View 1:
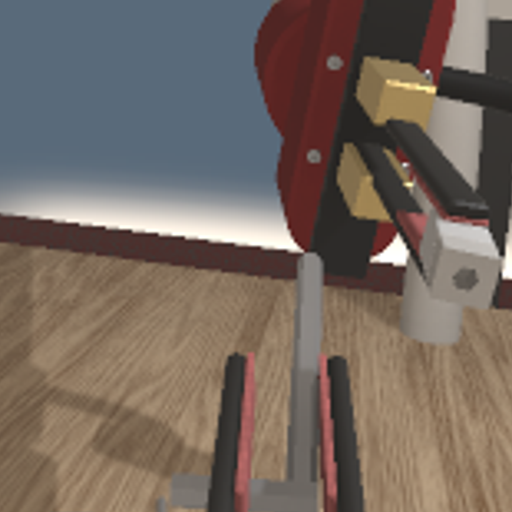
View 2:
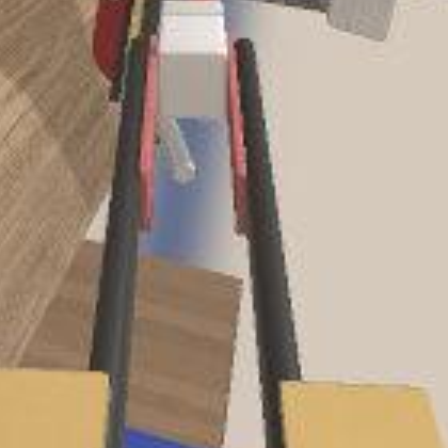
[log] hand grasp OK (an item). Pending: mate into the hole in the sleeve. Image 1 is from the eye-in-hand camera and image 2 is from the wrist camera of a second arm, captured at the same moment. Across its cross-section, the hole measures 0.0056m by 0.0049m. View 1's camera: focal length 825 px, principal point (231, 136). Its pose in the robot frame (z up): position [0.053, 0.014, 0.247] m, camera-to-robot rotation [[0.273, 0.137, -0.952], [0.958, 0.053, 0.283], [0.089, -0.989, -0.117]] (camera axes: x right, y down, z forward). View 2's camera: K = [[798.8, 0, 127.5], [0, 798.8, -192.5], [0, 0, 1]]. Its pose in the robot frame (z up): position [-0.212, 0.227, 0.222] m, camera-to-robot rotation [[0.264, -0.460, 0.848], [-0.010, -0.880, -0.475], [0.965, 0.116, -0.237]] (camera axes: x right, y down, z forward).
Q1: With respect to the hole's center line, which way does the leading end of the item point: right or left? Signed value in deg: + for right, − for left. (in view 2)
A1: 14
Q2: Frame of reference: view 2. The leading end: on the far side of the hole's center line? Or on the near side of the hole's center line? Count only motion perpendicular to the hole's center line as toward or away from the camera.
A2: far side
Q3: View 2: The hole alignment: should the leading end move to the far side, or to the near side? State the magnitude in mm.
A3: 32.8 mm to the near side
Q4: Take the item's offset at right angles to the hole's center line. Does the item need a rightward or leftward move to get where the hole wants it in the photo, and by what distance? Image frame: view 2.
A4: Rightward, 1.3 mm
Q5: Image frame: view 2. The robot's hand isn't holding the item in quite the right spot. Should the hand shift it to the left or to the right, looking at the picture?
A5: It should shift it to the right.
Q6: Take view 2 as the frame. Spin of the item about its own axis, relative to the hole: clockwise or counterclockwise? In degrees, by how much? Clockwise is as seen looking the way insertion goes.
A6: Unclear from this view: probably between 10° clockwise and 20° counterclockwise. I'd look again from closer, or from another side.
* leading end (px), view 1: (310, 260)
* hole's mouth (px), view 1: (465, 279)
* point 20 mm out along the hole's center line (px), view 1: (481, 326)
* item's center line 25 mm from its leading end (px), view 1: (306, 347)
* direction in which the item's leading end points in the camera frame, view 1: [0.11, -0.50, 0.86]
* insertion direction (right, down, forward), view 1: [0.12, -0.28, 0.95]
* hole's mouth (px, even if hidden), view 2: (191, 30)
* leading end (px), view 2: (184, 173)
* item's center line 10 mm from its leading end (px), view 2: (174, 146)
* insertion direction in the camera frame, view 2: [-0.08, 0.11, -0.99]
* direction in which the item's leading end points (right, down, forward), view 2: [0.16, 0.16, -0.97]
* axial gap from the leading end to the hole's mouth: 4.0 mm
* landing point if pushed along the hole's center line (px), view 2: (184, 185)
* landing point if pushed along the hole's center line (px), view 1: (310, 252)
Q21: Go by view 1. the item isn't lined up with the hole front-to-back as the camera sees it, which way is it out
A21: forward, toward the camera
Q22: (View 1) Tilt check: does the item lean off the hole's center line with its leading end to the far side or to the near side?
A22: near side
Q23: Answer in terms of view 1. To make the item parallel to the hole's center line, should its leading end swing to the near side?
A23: no
